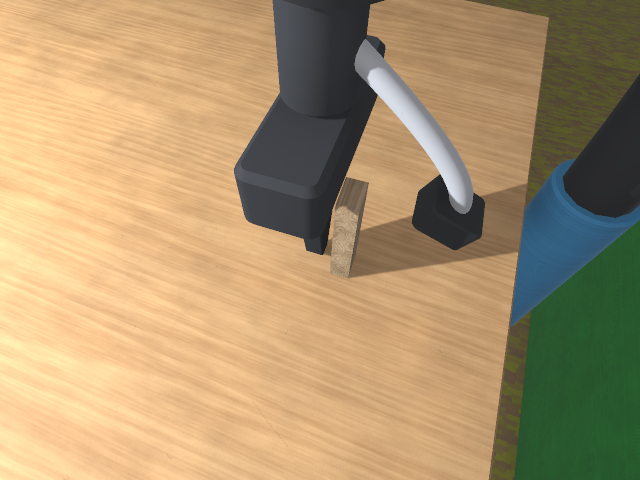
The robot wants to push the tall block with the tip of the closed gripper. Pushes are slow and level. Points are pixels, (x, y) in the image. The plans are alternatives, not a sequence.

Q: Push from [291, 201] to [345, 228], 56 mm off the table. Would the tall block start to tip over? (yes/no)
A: yes

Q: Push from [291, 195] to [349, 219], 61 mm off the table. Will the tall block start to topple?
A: Yes.
